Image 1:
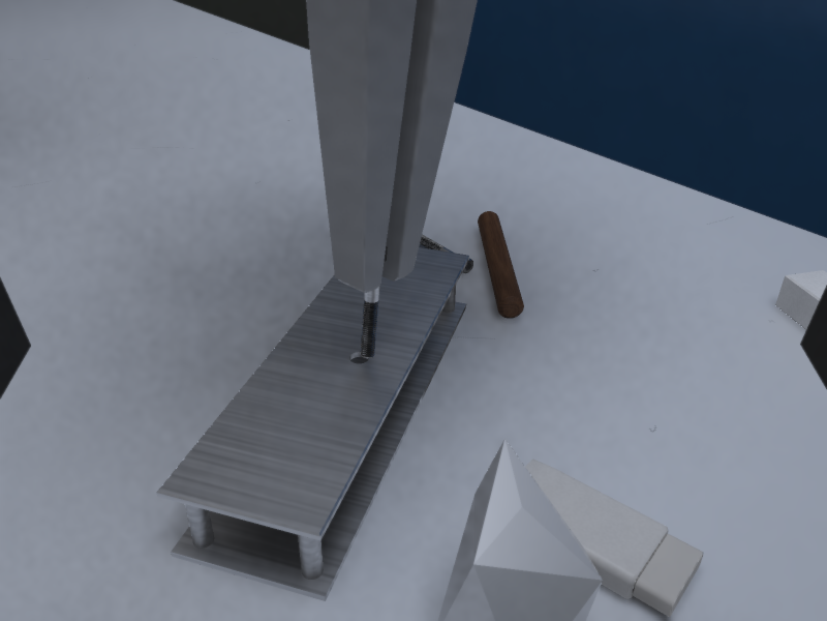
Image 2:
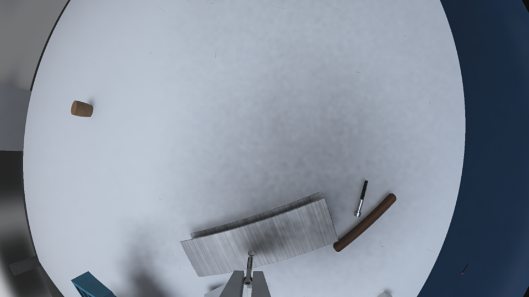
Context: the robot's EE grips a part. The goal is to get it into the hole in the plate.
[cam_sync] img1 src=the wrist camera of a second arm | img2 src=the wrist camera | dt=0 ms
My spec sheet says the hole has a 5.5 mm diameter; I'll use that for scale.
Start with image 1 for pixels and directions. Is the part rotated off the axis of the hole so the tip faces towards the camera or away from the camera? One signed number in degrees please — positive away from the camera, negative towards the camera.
-5
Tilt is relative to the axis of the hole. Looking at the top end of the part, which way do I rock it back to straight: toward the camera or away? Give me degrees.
Toward the camera, 5°
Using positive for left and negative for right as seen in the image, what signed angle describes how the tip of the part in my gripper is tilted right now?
5°
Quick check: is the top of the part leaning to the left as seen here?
No.
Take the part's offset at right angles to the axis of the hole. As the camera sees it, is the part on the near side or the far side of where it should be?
the near side
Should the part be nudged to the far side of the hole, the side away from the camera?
Yes
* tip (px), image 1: (367,354)
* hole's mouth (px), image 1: (359,357)
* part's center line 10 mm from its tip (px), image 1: (369,322)
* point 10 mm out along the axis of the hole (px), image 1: (358,328)
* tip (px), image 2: (250,258)
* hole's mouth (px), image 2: (251,253)
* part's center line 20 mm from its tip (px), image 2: (248,272)
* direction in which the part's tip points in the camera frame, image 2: [0.00, 0.03, 1.00]
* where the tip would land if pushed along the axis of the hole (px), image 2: (251,256)
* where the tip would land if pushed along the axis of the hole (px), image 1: (367,362)
